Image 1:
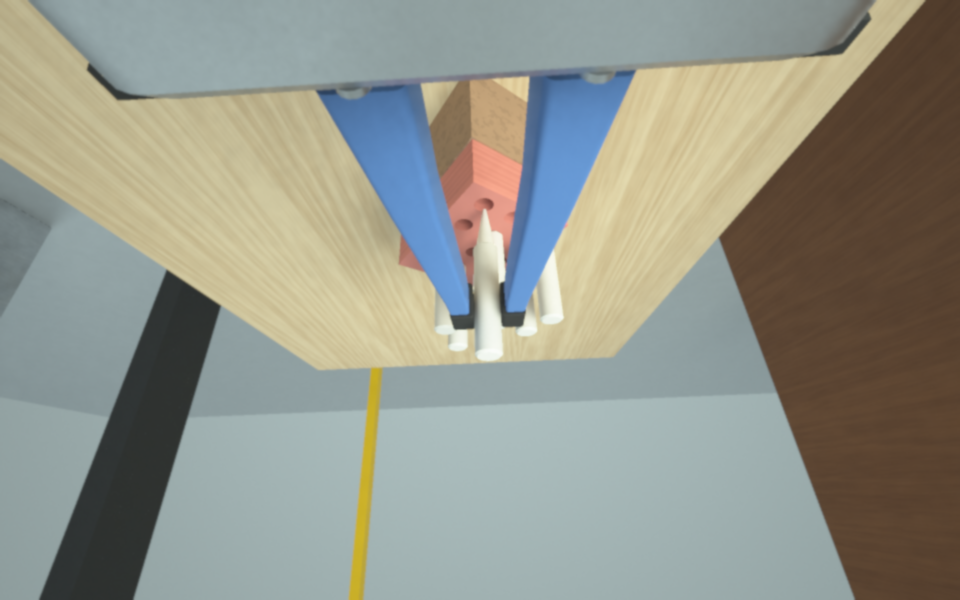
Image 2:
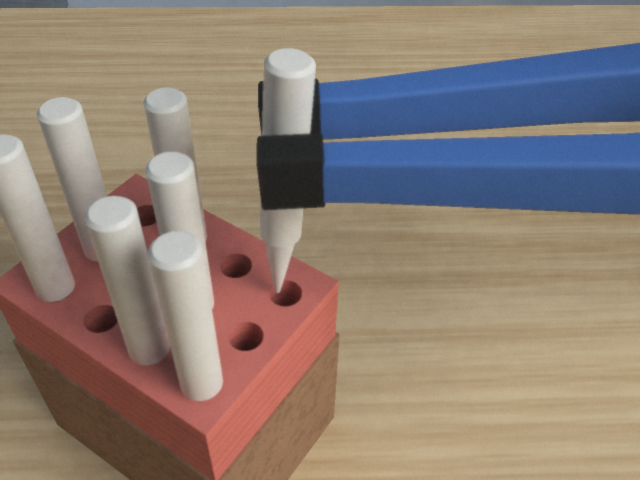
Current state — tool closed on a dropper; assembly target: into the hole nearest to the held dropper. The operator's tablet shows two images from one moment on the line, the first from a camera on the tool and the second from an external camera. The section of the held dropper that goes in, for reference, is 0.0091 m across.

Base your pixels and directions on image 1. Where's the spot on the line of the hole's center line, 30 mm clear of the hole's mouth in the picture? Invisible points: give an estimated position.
(486, 255)

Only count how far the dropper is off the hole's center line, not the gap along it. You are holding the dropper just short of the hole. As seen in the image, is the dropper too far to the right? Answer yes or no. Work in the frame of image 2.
No

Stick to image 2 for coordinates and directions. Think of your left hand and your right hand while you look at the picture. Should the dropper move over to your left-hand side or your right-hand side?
It should move over to the right-hand side.

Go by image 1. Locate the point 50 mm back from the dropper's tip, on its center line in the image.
(486, 294)

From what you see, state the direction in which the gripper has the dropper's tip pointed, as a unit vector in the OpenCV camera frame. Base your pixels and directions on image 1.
[-0.02, -0.87, 0.50]

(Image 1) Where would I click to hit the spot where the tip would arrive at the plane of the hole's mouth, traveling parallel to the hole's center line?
(484, 208)

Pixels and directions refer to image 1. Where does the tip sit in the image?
(484, 210)

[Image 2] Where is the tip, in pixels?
(277, 290)

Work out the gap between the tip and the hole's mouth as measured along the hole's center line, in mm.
1.4 mm

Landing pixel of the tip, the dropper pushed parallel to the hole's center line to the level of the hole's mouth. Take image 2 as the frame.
(277, 293)

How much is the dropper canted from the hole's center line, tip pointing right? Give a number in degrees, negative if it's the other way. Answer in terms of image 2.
-4

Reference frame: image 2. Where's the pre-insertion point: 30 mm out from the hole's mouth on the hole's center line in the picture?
(283, 224)

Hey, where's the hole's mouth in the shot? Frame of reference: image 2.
(285, 293)

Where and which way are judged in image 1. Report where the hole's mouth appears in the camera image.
(484, 204)

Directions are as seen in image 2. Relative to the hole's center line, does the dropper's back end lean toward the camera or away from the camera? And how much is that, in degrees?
away, 1°

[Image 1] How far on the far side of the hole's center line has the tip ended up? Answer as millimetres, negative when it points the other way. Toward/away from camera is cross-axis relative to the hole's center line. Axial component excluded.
2.5

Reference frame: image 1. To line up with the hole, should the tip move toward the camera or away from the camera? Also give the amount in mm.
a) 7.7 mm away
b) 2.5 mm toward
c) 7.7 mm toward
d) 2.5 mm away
b

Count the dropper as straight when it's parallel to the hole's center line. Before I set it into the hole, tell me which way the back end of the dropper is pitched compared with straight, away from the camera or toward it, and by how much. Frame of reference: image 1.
Toward the camera by 4°
